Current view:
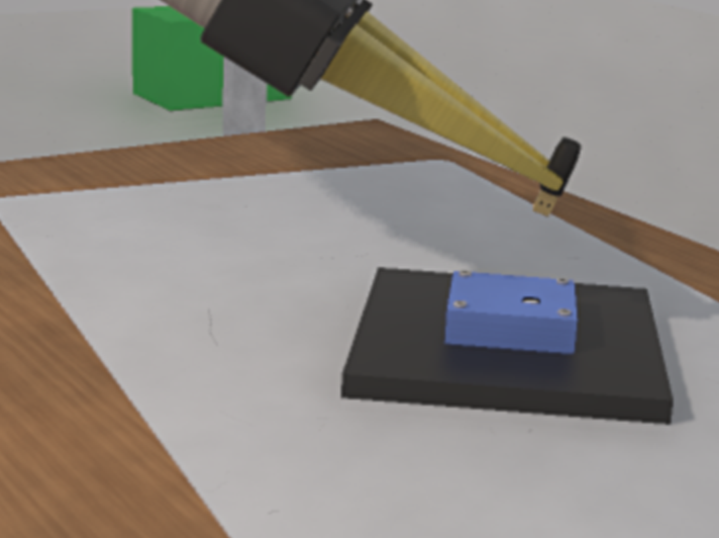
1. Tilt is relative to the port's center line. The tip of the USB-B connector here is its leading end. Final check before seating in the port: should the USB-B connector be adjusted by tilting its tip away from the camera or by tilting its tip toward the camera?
It should be adjusted by tilting its tip 9° toward the camera.

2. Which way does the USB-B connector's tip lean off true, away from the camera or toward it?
Away

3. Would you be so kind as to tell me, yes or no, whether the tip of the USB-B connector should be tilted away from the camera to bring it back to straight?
No

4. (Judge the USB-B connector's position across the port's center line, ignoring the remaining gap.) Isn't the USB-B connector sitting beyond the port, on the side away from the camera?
Yes

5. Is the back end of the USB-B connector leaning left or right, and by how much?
Right, 18°

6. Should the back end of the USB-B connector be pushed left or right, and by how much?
Left, 18°
